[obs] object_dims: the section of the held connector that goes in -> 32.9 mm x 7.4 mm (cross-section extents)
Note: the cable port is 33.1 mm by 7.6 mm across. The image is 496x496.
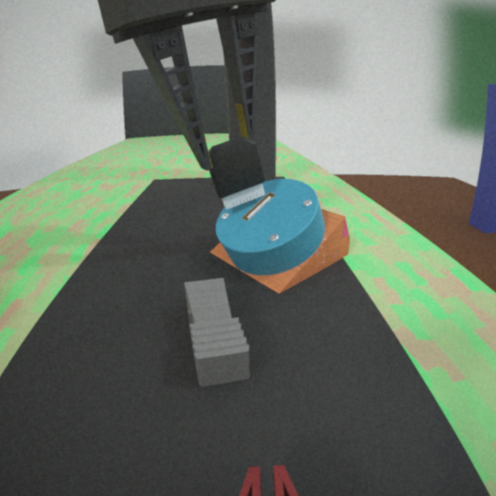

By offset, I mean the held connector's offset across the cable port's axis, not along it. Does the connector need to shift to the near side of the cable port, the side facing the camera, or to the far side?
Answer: near
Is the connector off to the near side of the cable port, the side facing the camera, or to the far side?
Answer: far
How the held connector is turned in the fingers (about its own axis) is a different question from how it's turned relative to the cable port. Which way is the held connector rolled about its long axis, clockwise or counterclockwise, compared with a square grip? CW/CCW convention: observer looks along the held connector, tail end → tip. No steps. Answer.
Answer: clockwise
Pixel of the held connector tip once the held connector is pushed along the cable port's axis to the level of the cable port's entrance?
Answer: (247, 206)
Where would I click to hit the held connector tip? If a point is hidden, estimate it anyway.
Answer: (244, 200)
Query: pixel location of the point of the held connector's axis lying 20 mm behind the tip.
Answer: (238, 178)
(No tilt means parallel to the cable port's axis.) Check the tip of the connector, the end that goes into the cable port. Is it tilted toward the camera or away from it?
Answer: Toward the camera
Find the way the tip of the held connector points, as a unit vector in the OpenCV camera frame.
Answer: [0.23, 0.80, 0.55]
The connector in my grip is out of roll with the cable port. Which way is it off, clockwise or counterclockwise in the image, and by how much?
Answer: Clockwise, by 24°.
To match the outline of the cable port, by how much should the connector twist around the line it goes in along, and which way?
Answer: Anticlockwise, 24°.
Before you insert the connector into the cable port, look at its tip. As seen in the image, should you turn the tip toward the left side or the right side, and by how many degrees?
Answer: The right side, 8 degrees
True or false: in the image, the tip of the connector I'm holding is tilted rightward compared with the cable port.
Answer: False
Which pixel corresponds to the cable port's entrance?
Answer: (258, 206)
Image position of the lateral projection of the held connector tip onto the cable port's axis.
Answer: (256, 199)
